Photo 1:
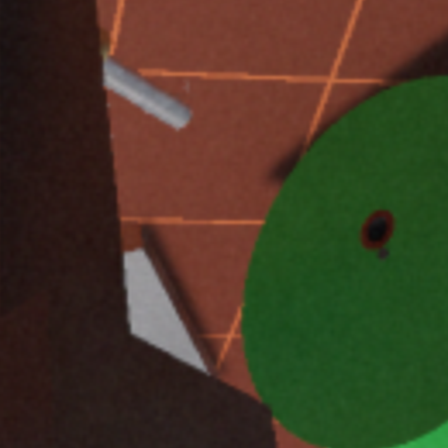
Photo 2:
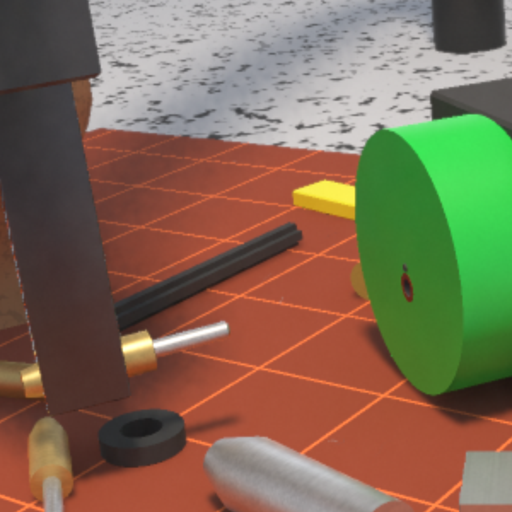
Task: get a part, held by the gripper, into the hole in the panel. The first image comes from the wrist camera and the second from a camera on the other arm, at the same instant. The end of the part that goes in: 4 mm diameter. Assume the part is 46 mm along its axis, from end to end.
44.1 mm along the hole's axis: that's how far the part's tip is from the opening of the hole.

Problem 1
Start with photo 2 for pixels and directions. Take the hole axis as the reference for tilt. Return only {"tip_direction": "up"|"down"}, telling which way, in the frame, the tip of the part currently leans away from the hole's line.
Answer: {"tip_direction": "up"}
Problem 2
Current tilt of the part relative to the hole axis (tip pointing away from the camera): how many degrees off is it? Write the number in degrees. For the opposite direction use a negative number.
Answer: -1
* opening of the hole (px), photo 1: [377, 229]
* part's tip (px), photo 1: [185, 117]
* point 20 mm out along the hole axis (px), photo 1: [297, 184]
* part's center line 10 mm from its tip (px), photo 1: [133, 85]
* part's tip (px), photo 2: [228, 329]
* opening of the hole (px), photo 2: [407, 287]
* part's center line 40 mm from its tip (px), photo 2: [51, 377]
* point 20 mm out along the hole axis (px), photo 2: [328, 304]
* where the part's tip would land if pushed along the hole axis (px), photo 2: [407, 289]
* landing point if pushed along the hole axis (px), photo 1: [376, 227]
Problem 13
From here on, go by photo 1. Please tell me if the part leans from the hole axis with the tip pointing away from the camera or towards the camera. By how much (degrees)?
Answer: towards, 3 deg
